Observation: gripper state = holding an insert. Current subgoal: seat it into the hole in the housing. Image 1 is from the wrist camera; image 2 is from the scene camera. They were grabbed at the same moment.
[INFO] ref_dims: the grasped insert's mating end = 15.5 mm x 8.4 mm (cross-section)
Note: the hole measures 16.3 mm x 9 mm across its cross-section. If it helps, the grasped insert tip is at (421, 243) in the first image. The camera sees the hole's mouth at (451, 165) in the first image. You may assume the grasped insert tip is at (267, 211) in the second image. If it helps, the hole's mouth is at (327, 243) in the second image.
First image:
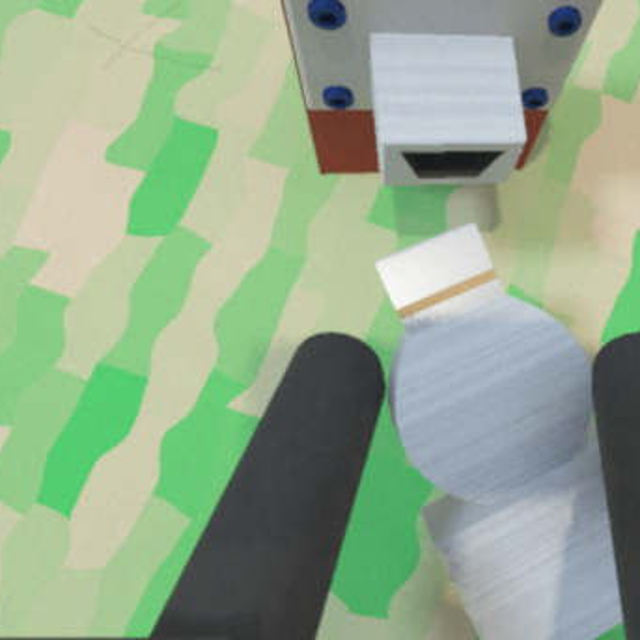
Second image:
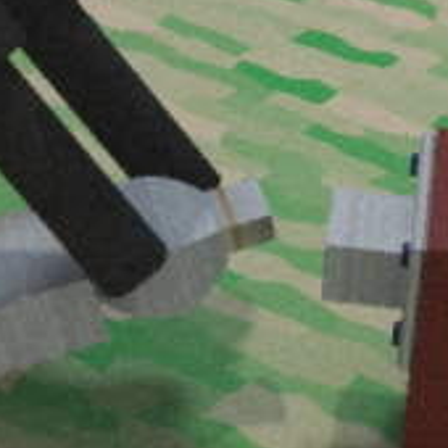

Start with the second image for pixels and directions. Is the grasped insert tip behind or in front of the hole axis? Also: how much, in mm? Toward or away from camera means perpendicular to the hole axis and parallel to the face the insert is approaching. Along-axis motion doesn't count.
3.9 mm behind
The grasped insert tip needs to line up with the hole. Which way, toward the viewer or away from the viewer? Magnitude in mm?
3.9 mm toward
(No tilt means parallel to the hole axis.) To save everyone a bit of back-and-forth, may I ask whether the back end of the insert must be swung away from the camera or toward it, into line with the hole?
Away
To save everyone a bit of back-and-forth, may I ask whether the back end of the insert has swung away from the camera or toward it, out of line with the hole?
Toward
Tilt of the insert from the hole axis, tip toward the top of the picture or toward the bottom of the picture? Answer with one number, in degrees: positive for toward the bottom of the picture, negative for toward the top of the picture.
-23.4
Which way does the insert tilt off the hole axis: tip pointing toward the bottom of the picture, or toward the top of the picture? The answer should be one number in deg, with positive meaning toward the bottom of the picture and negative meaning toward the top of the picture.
-23.4
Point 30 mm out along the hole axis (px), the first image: (473, 350)
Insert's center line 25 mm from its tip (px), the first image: (486, 392)
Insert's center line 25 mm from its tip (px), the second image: (155, 245)
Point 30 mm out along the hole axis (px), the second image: (186, 227)
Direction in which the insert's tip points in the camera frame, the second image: [0.94, -0.31, 0.11]
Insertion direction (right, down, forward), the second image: [0.99, 0.11, 0.04]
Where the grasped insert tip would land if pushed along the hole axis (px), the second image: (330, 218)
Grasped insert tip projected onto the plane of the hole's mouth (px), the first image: (411, 158)
